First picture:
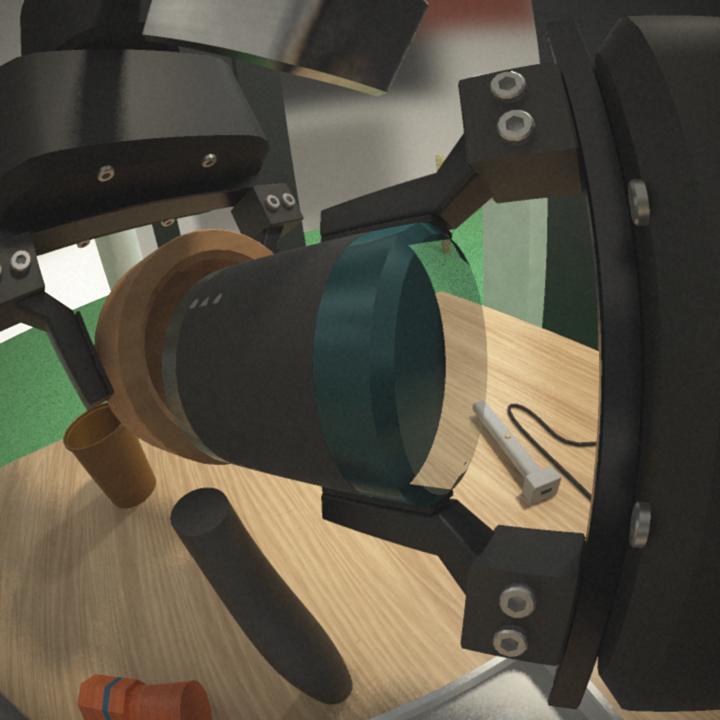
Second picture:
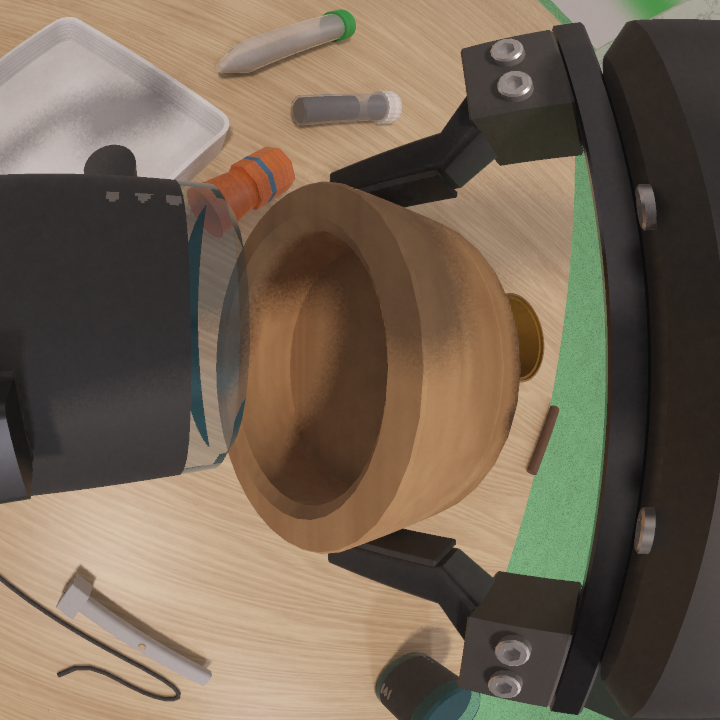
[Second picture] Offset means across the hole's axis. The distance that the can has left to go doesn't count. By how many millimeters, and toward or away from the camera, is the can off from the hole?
3.7 mm away from the camera.

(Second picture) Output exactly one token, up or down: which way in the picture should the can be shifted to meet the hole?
down

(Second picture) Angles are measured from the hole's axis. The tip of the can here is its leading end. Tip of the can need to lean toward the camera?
No

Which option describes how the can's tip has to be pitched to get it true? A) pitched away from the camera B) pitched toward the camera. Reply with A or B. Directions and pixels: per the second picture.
A

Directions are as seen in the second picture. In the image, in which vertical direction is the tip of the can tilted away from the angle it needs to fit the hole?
Up
